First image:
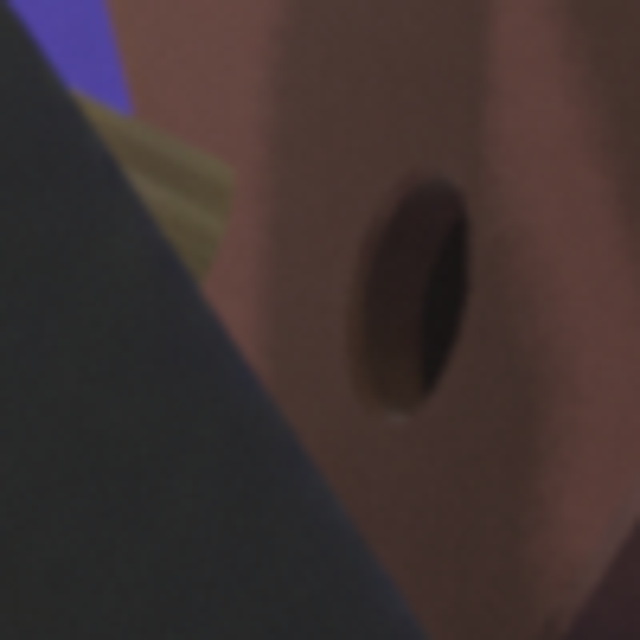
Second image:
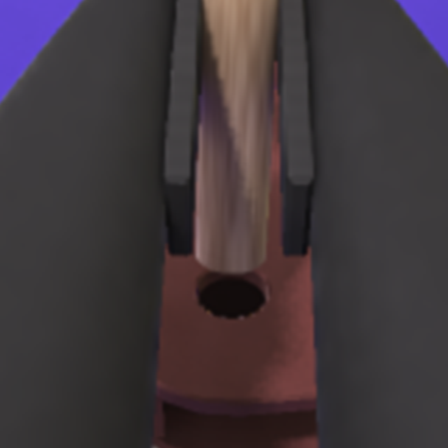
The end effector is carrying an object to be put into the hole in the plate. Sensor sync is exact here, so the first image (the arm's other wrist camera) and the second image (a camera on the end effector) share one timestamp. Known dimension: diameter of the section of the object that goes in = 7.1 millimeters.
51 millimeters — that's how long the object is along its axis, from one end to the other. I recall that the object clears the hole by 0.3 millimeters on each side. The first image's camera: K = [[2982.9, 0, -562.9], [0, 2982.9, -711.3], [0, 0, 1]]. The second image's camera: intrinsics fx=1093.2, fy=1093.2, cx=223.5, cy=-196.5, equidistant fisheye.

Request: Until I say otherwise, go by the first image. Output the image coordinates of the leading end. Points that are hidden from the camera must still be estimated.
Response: (184, 268)

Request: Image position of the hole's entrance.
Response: (406, 291)

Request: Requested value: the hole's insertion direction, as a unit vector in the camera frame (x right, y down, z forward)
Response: [0.95, 0.31, 0.06]

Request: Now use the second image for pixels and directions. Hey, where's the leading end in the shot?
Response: (230, 254)

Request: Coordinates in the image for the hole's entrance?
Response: (232, 289)

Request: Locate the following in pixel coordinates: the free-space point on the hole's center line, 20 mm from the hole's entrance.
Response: (234, 156)

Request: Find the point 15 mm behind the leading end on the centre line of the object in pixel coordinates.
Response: (236, 124)

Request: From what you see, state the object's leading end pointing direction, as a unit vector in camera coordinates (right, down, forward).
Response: [-0.03, 0.98, 0.18]

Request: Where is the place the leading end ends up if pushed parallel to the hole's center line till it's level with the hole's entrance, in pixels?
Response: (230, 302)

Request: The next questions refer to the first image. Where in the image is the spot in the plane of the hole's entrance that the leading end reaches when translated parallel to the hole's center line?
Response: (415, 339)

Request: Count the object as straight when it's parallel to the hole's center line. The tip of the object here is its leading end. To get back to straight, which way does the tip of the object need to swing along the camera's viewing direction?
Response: Away from the camera

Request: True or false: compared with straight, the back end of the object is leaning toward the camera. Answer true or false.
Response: false

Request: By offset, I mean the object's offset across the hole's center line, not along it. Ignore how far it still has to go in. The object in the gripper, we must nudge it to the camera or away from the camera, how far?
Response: Away from the camera, 1 mm.

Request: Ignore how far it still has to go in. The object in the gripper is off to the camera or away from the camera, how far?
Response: To the camera, 1 mm.

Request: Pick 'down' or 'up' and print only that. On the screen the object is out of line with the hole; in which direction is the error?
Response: down

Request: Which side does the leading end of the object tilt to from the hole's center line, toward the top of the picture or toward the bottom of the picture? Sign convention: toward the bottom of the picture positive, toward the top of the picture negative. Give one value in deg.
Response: 10

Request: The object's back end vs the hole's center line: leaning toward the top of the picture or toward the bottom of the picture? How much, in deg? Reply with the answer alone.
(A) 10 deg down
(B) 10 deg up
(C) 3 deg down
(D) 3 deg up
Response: B
